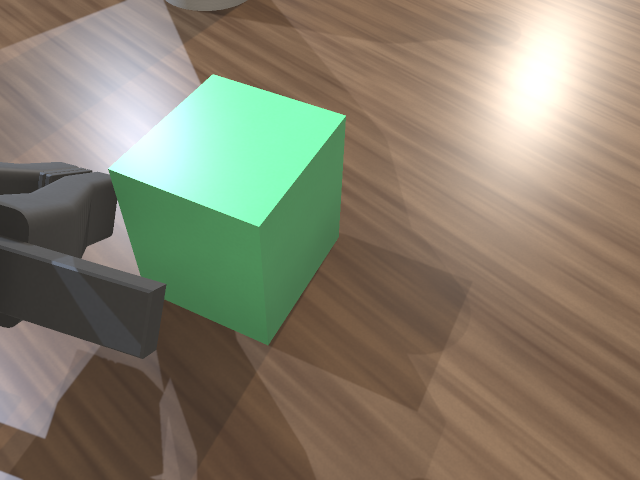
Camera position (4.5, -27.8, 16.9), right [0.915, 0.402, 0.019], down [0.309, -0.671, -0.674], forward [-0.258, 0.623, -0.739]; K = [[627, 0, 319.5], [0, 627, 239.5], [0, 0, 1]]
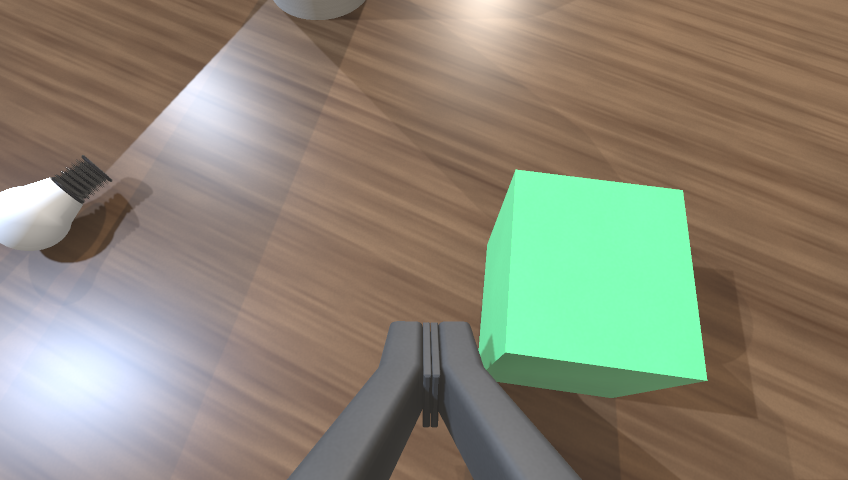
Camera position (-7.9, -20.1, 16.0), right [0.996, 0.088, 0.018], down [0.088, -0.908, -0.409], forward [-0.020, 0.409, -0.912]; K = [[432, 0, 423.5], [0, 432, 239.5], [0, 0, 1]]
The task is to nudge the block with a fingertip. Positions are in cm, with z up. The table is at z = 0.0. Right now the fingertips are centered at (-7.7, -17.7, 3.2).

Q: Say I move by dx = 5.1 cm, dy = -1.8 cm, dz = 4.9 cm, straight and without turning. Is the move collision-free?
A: No.

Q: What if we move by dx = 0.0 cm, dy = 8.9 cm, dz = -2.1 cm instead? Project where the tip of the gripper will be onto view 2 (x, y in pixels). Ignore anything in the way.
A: (445, 141)

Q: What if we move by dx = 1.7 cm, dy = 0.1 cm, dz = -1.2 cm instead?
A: (483, 356)

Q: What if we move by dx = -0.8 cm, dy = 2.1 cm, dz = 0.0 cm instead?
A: (408, 275)
